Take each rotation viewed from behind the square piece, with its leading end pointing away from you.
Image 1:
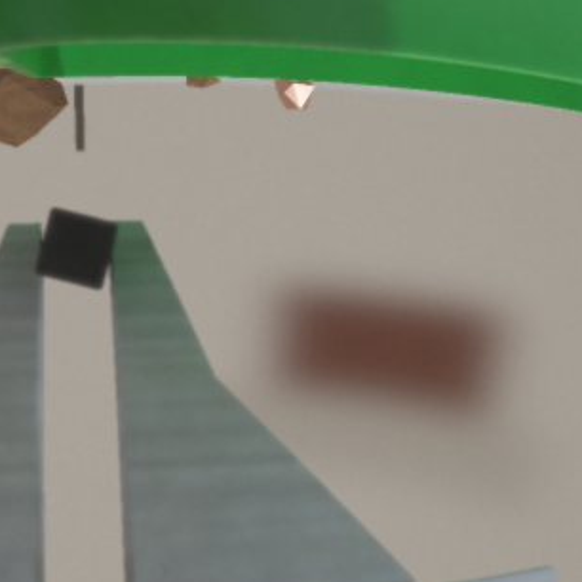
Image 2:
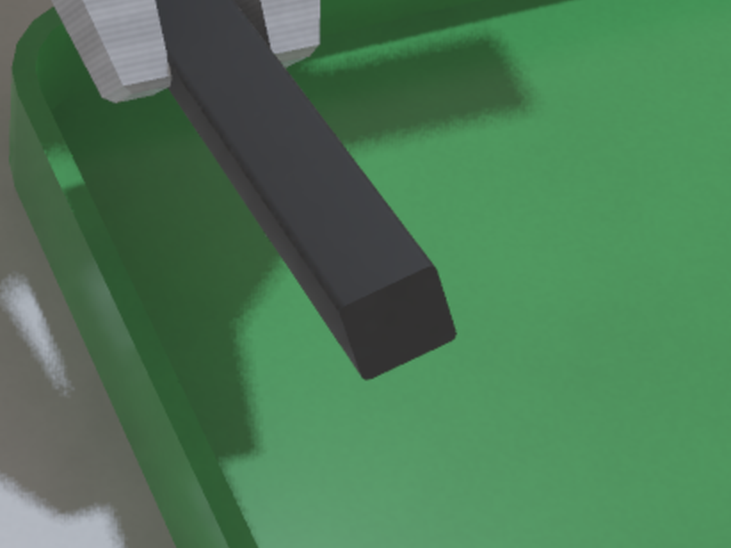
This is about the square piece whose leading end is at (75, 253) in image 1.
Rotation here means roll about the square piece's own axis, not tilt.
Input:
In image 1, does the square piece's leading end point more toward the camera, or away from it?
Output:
Away
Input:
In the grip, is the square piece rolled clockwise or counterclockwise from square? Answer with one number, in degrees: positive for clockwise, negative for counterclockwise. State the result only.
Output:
16
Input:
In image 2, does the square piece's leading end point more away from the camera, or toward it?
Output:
Toward
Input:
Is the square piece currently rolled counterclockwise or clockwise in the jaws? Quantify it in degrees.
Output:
Clockwise, 16°
